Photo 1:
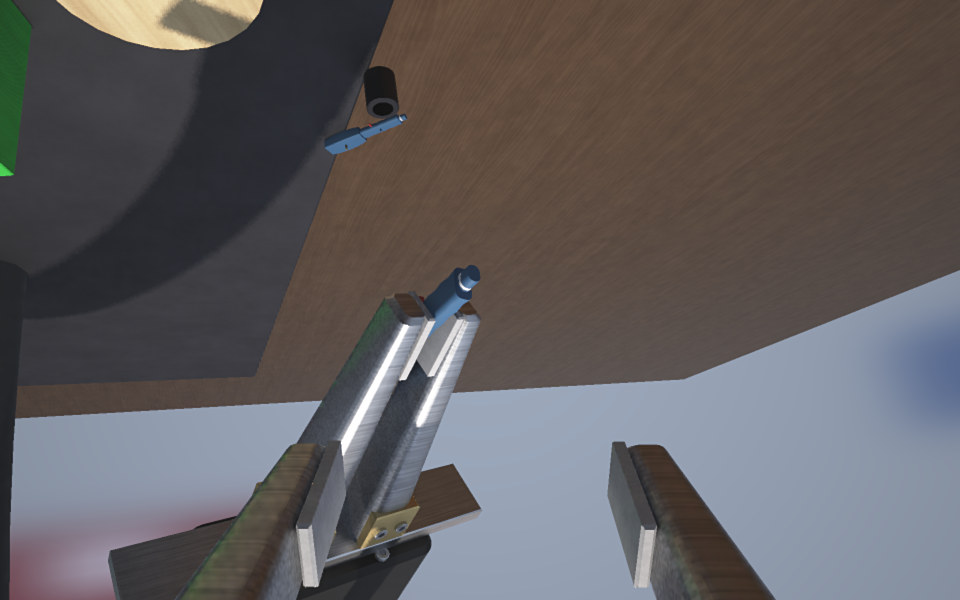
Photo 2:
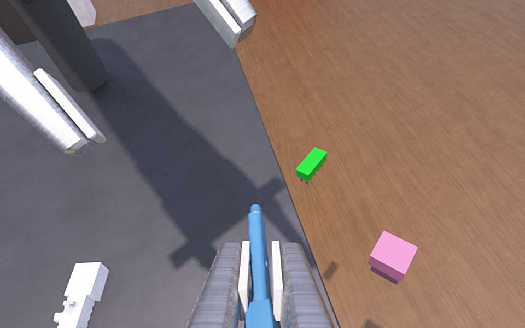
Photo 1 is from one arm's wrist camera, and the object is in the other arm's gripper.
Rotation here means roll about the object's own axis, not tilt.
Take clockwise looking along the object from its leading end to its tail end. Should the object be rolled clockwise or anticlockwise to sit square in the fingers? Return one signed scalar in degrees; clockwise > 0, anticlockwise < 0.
-16
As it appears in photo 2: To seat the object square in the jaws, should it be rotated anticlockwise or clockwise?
Clockwise
